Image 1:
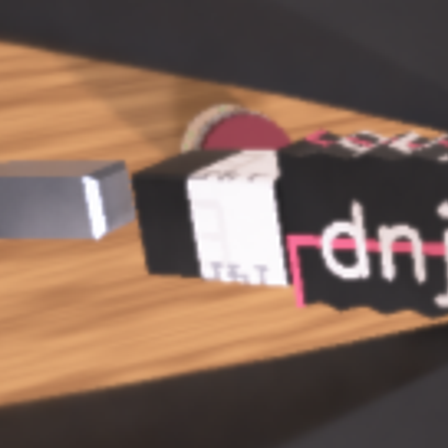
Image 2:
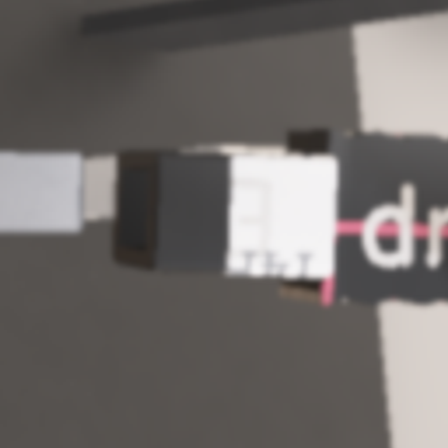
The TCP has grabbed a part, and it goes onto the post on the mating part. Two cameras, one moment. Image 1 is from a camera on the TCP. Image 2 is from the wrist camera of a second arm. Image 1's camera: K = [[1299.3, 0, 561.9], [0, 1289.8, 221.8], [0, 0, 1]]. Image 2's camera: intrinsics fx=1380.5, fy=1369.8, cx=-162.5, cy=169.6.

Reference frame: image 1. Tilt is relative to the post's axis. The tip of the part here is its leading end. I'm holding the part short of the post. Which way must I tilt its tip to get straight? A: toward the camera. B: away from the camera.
A
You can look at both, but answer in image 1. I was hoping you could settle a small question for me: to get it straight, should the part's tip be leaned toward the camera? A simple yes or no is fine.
Yes
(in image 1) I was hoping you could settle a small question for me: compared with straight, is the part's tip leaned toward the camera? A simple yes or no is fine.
No
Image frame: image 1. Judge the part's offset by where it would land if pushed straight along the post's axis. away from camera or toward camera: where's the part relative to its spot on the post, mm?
away from camera, 1 mm
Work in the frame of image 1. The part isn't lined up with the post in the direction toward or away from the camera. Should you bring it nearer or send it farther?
Nearer
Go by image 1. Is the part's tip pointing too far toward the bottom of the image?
No
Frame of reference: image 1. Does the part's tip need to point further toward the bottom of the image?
Yes
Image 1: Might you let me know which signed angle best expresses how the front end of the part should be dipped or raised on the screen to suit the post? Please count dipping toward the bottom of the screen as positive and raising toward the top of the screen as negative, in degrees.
+3°
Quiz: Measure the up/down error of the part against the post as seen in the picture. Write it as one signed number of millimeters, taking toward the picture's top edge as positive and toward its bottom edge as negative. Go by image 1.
-2 mm
